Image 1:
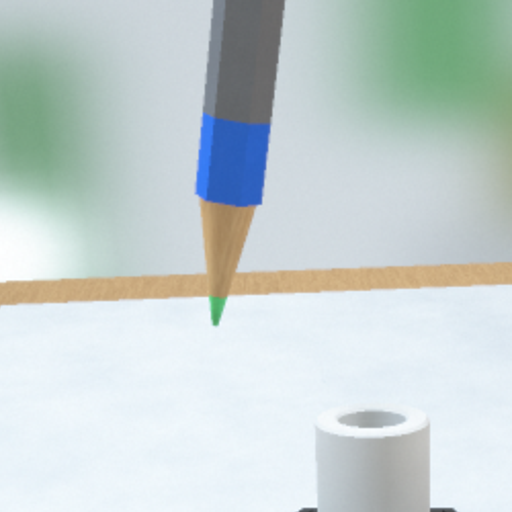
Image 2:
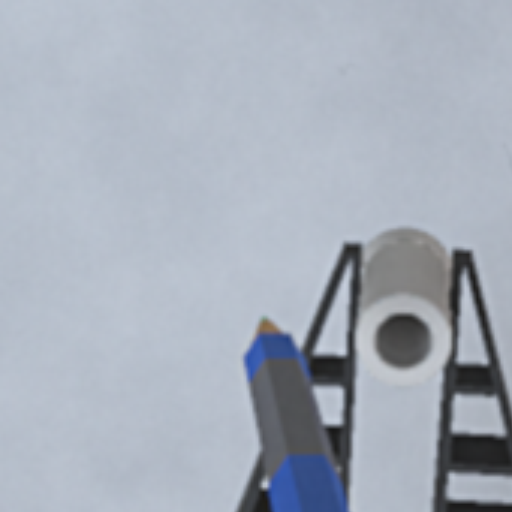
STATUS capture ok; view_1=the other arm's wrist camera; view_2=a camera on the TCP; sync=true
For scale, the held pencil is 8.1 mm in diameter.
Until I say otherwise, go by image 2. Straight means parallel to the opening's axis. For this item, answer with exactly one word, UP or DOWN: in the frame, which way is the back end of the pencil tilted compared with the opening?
DOWN
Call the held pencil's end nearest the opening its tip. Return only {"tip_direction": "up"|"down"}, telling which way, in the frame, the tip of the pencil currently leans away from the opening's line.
{"tip_direction": "up"}
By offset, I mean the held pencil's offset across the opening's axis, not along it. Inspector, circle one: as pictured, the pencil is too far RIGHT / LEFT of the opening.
Left
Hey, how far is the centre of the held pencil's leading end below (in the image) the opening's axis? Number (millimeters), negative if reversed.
-6
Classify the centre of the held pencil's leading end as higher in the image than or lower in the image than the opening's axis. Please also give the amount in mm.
Higher, 6 mm
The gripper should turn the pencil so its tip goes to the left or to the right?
So the tip goes to the right.
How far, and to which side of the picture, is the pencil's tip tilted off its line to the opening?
9° to the left
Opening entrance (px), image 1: (372, 417)
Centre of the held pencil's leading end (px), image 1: (215, 325)
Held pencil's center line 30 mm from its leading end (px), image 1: (240, 80)
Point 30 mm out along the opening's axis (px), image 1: (368, 170)
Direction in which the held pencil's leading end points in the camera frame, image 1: [-0.17, 0.92, 0.35]
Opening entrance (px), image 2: (403, 341)
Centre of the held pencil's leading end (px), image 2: (263, 318)
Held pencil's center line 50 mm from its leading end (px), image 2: (299, 461)
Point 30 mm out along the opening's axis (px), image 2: (402, 401)
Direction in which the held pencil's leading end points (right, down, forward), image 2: [-0.17, -0.36, 0.92]
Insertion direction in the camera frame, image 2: [-0.01, -0.28, 0.96]
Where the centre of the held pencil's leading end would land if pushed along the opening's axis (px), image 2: (270, 300)
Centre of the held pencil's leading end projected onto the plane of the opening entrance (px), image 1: (219, 406)
